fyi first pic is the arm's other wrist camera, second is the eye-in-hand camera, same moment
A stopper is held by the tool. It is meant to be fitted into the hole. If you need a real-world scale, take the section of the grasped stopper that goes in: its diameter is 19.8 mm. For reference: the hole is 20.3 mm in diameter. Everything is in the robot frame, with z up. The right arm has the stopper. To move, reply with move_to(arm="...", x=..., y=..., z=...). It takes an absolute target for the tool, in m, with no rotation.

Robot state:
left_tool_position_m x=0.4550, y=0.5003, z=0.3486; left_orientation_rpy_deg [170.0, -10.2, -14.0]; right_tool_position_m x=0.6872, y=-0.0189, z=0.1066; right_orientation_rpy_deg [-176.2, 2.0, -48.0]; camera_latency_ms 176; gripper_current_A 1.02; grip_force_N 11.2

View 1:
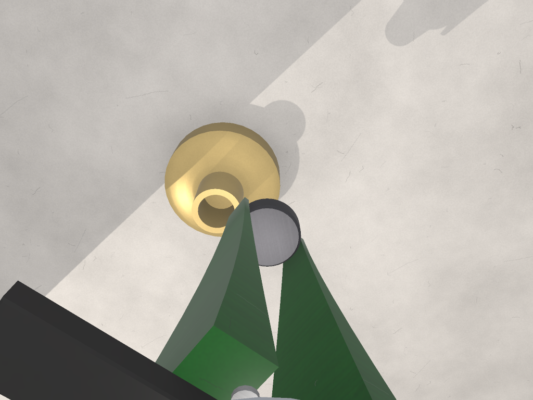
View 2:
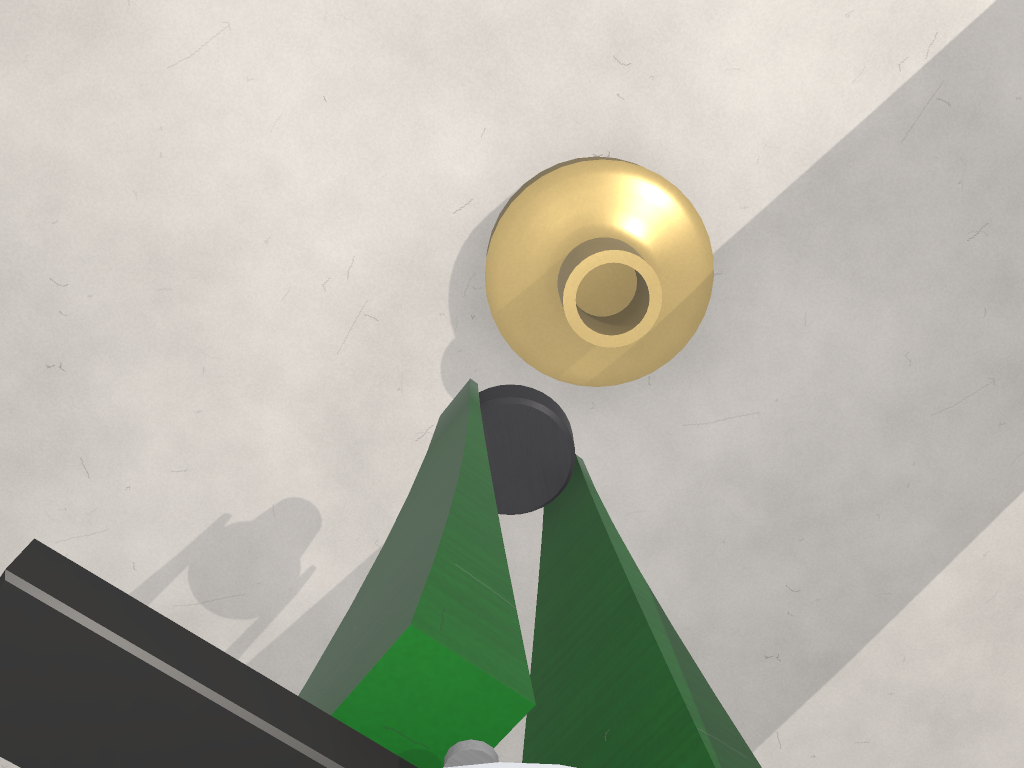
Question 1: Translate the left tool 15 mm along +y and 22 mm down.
move_to(arm="left", x=0.4550, y=0.5153, z=0.3266)
